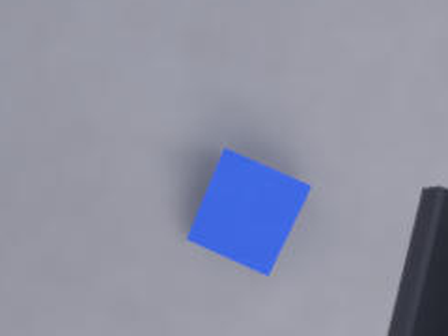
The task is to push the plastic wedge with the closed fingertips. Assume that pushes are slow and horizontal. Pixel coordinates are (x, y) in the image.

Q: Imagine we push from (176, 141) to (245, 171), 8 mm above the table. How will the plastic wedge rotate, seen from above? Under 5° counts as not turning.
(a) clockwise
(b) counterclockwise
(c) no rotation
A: a
